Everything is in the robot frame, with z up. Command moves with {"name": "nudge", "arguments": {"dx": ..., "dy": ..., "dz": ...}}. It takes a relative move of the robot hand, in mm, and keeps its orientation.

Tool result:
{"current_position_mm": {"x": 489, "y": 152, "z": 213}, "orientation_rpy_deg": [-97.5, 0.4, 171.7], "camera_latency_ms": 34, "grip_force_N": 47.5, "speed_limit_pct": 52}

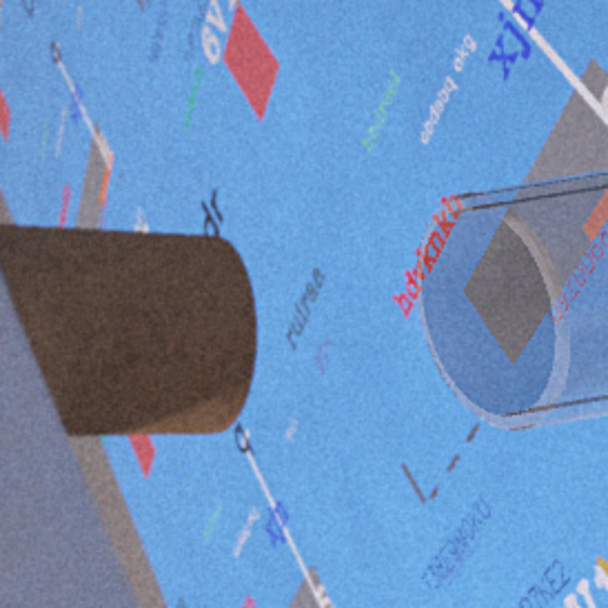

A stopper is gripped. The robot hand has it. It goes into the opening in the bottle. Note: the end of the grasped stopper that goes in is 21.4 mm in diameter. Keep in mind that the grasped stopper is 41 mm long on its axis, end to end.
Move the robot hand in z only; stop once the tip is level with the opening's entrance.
{"name": "nudge", "arguments": {"dx": 0, "dy": 0, "dz": -29}}
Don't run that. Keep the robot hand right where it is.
{"name": "nudge", "arguments": {"dx": 0, "dy": 0, "dz": 0}}
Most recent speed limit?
52%
